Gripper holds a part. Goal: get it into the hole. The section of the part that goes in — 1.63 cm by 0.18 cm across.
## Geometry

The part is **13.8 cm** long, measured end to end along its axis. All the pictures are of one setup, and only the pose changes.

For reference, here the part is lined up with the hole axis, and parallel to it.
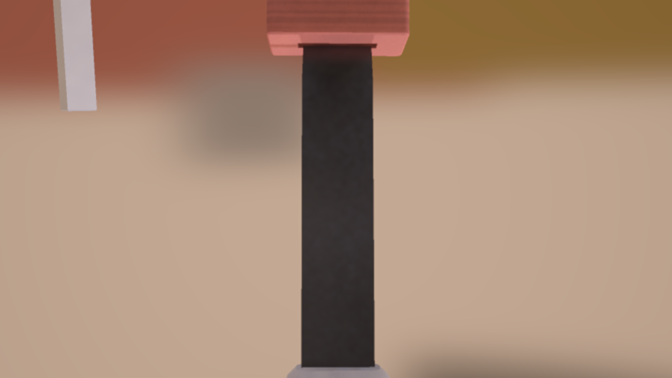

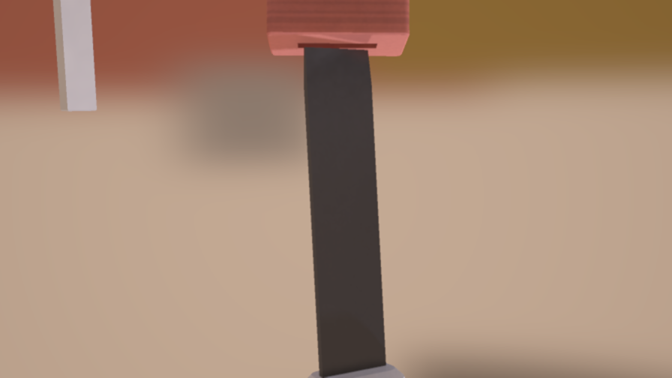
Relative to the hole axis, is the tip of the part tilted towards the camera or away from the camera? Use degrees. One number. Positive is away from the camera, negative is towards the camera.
-6

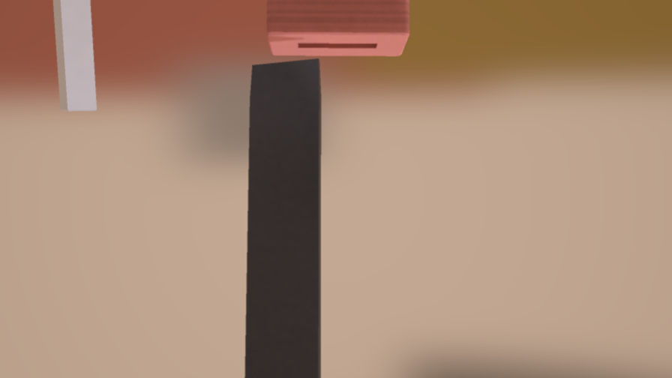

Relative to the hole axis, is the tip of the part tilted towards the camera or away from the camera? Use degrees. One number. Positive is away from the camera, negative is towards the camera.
4

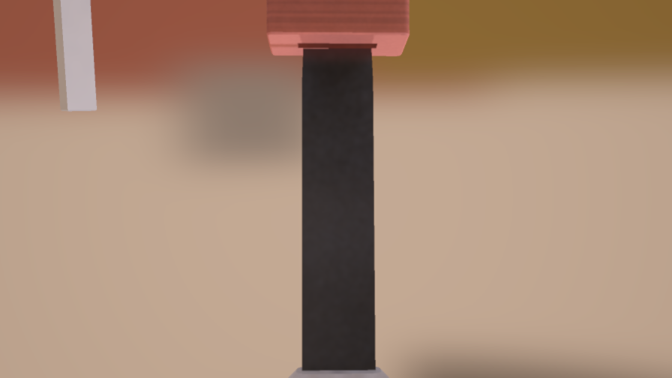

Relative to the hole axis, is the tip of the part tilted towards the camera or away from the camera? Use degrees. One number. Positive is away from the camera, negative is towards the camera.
0

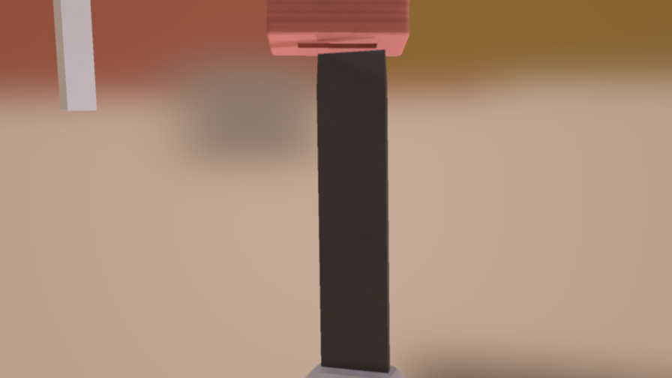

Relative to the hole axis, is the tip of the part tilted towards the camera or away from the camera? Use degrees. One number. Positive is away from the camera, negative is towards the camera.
-9

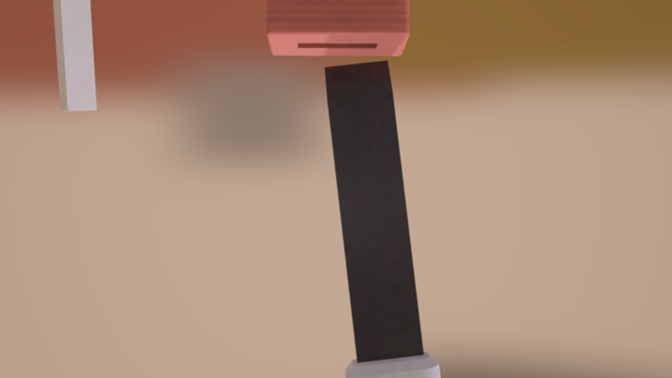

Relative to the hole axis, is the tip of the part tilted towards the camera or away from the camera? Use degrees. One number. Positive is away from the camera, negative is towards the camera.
-2

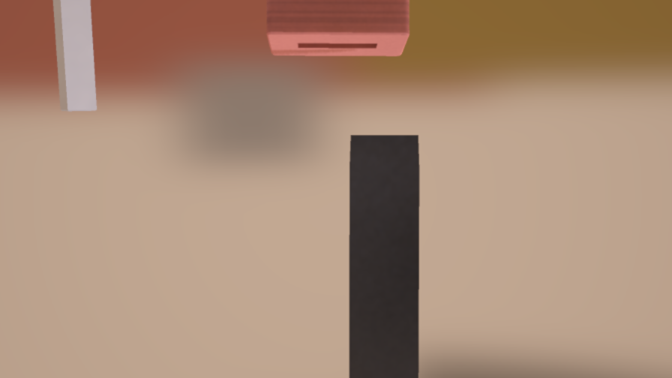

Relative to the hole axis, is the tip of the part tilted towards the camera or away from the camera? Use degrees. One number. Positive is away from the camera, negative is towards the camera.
-6

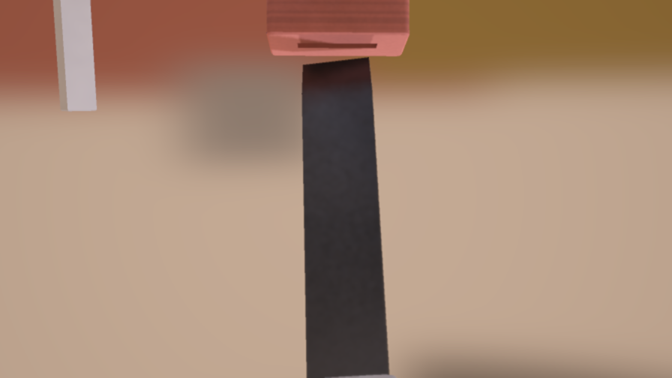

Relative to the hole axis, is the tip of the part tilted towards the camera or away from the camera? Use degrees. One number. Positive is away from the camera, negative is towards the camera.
17
